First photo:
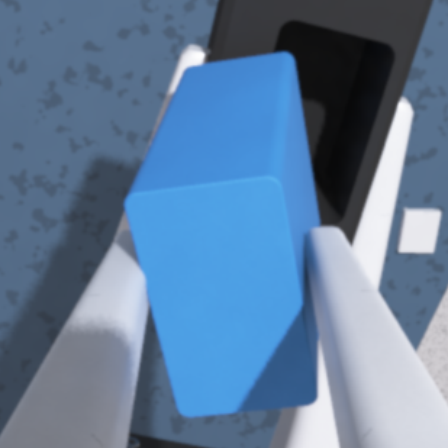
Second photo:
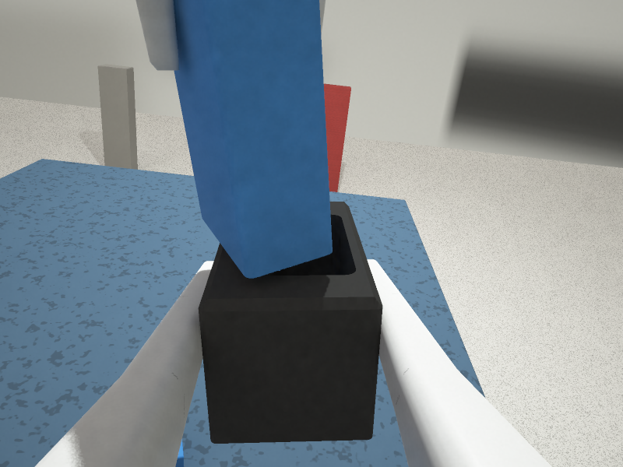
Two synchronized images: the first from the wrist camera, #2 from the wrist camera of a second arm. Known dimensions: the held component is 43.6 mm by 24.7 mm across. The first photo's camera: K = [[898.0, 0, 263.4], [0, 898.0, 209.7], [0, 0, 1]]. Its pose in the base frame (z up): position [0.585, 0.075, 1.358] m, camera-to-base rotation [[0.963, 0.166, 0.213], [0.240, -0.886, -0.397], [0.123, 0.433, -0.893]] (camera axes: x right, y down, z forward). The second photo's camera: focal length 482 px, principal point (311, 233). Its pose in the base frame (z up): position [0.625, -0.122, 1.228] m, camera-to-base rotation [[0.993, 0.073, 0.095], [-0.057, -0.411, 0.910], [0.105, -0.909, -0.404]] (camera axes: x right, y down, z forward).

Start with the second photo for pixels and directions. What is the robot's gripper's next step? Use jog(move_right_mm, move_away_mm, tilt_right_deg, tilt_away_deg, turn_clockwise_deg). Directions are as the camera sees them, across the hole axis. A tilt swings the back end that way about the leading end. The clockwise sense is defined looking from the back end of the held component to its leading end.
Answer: jog(12.7, 6.8, 5, 5, 24)
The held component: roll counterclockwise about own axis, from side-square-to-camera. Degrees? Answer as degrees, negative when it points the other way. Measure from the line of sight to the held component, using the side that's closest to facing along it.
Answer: 18.2
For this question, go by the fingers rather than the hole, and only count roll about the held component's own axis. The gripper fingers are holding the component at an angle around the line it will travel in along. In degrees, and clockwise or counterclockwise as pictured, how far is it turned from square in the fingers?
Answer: 9.9 degrees, counterclockwise
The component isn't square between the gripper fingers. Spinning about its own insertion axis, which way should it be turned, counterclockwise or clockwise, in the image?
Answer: clockwise
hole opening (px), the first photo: (313, 127)
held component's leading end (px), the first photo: (253, 151)
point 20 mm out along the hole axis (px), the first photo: (321, 156)
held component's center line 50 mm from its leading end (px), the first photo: (233, 260)
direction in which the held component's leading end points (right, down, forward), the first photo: [0.06, -0.45, 0.89]
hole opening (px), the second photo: (304, 240)
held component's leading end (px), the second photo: (261, 233)
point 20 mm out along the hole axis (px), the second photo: (304, 178)
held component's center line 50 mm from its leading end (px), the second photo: (238, 51)
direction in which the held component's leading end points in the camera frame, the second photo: [0.07, 0.88, 0.46]
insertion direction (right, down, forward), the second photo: [-0.01, 0.92, 0.39]
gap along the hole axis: 5.5 mm
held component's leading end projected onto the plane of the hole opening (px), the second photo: (262, 250)
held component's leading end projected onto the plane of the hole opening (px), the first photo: (252, 143)
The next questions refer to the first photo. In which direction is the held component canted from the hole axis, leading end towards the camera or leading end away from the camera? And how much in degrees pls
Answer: towards, 2.4 deg
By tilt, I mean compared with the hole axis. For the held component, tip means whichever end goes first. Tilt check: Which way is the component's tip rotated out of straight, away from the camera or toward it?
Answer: The tip is rotated 2.4° toward the camera.
